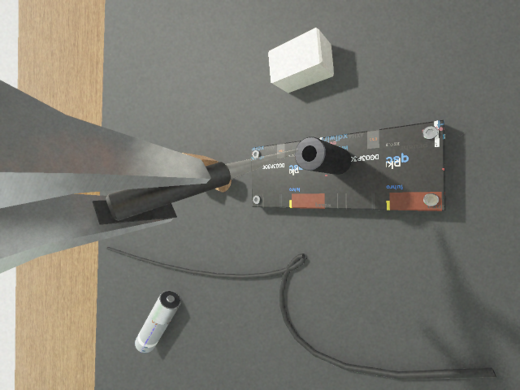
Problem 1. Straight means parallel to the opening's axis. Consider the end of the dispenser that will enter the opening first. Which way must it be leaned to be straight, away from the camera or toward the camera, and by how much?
Away from the camera, 20°
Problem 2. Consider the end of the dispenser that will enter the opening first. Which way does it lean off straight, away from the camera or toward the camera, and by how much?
Toward the camera, 20°
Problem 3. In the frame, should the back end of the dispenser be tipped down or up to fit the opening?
up
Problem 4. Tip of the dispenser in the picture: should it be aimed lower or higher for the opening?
lower
